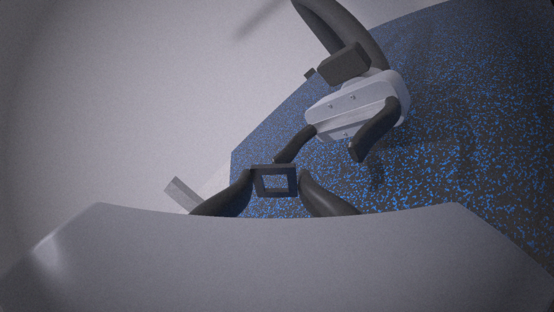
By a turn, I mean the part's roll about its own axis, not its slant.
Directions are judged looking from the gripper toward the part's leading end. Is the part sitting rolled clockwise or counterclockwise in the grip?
counterclockwise

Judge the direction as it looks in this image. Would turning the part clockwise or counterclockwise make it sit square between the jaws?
clockwise

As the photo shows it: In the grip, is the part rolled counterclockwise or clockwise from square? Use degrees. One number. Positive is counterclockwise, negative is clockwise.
7.2

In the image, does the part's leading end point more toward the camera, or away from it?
away

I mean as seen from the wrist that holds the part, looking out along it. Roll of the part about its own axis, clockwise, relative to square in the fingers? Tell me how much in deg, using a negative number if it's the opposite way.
-7.2
